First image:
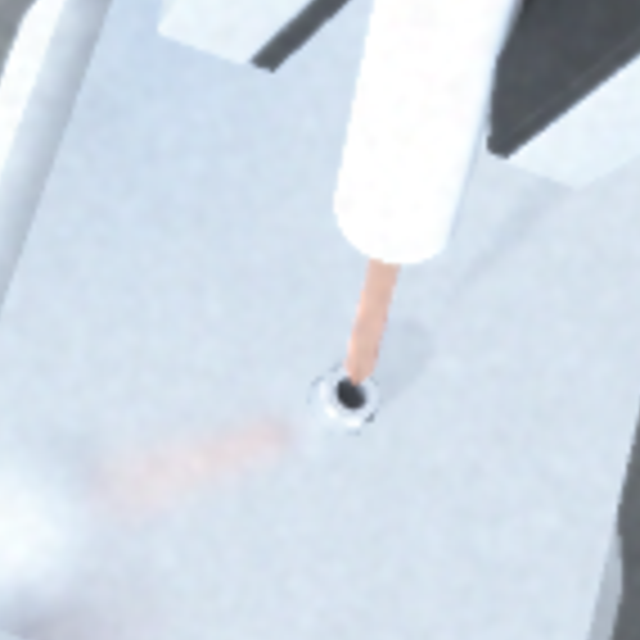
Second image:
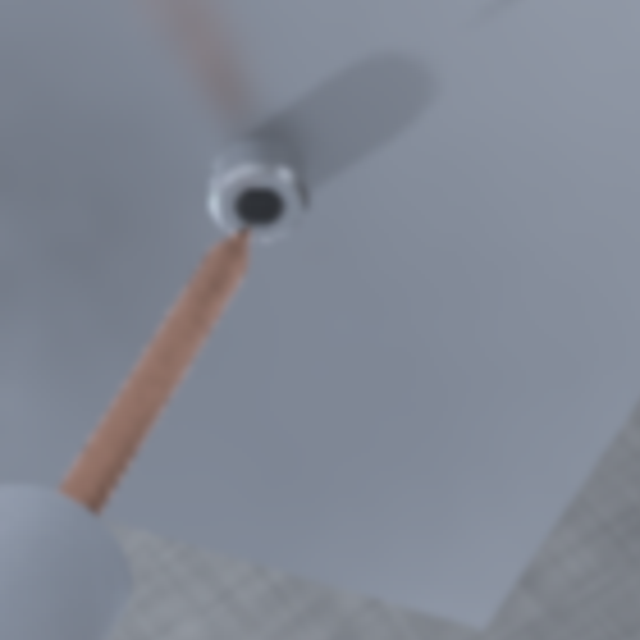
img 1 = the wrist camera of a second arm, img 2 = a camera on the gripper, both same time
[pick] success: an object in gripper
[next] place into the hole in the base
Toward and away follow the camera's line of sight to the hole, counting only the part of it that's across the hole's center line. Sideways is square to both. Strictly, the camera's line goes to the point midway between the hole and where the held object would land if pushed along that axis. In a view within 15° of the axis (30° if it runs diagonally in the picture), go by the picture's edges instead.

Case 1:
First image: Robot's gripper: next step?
Swing the object's tail end 15 deg down in the image and 11 deg farther from the camera, pivoting on its leading end. Shift the object 1 mm farther from the camera. Then slide it straight in.
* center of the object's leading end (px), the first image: (355, 384)
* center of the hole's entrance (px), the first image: (351, 393)
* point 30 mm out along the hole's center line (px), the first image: (512, 261)
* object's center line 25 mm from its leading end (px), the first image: (388, 247)
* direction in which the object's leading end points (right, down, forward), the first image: [-0.23, 0.40, 0.89]
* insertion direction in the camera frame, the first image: [-0.53, 0.32, 0.79]
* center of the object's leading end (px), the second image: (248, 228)
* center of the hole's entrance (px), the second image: (259, 206)
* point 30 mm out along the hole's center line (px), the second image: (257, 572)
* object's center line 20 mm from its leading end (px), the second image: (125, 426)
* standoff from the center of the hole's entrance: 2 mm
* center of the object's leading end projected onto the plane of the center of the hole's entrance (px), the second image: (248, 206)
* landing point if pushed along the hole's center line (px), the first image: (345, 393)
